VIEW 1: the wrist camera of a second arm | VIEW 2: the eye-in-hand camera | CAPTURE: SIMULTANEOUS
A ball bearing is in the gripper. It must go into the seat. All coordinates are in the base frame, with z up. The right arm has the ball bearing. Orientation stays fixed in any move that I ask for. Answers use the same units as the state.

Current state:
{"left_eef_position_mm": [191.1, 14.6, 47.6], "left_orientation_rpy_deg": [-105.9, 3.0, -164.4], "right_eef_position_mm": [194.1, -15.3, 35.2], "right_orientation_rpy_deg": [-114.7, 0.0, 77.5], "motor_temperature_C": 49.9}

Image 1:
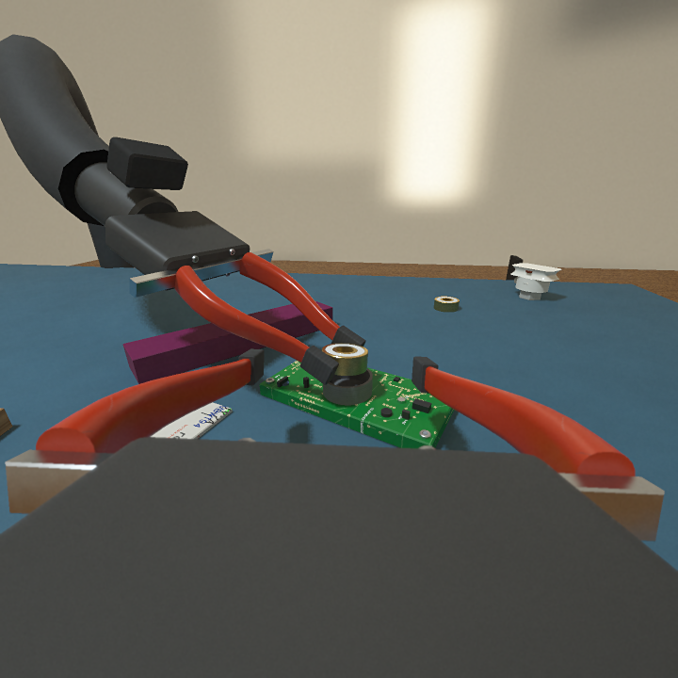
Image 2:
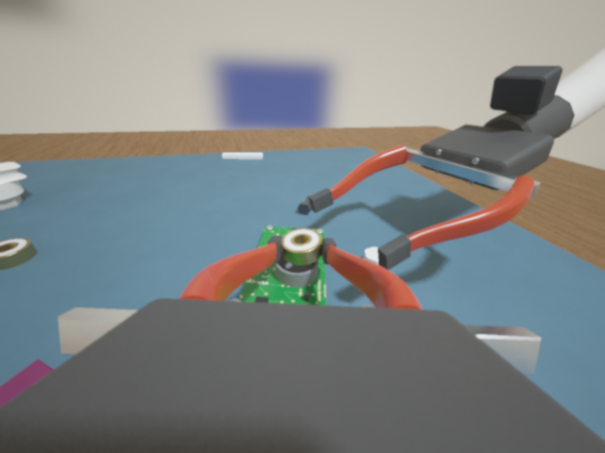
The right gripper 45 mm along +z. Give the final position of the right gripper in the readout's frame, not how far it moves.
[194.1, -15.3, 80.2]
